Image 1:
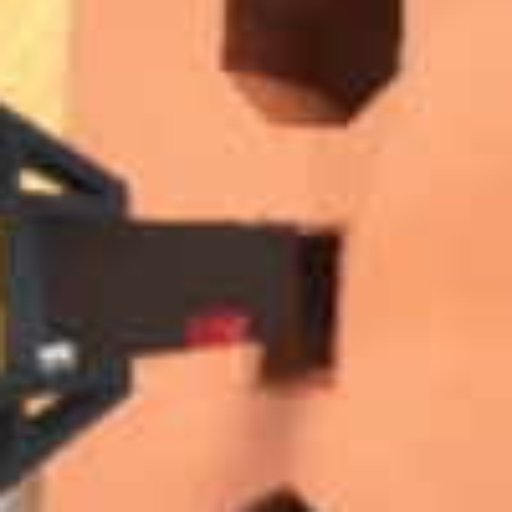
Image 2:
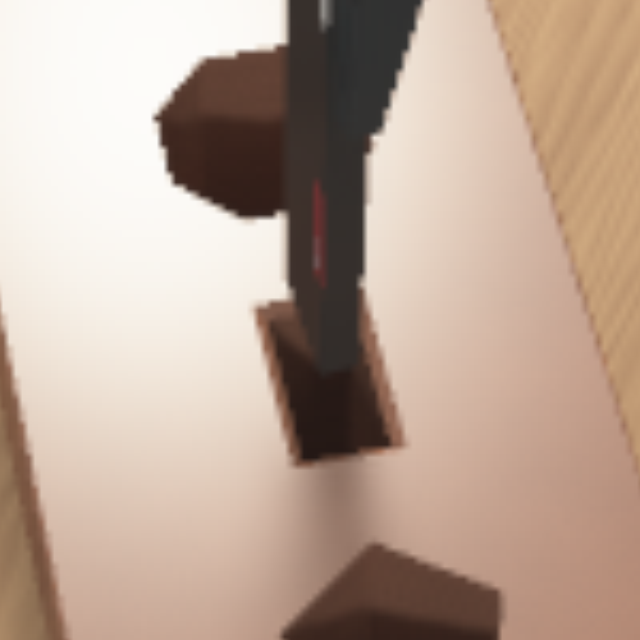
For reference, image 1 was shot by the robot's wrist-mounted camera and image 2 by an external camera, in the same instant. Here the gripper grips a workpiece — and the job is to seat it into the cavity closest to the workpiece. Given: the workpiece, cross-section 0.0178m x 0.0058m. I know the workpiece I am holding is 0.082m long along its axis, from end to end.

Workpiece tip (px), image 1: x=281, y=280
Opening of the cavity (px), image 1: x=296, y=309
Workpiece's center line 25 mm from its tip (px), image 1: x=217, y=283
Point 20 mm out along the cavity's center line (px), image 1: x=248, y=314
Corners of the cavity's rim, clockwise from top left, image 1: x=263, y=229, x=338, y=234, x=329, y=390, x=254, y=383
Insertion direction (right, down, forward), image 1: [0.46, -0.05, 0.89]
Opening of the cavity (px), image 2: x=328, y=375
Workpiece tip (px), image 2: x=321, y=321
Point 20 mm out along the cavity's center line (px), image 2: x=330, y=296
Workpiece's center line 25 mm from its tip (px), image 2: x=323, y=216
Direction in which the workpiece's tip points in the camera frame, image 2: [0.00, 0.49, 0.87]
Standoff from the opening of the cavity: 7 mm
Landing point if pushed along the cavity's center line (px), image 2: x=320, y=348
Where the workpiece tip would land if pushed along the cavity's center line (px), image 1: x=297, y=279

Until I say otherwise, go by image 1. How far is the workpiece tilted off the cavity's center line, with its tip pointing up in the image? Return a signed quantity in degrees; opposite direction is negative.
0

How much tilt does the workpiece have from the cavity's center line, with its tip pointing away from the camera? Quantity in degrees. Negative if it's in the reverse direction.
0

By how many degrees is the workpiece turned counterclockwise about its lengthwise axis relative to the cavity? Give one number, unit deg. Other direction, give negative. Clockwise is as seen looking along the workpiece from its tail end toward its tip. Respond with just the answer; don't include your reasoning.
4

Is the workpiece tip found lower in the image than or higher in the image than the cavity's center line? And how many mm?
5 mm higher

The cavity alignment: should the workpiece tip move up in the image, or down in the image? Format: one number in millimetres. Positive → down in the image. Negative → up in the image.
5

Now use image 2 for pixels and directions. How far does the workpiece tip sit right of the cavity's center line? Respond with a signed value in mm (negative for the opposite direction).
-1
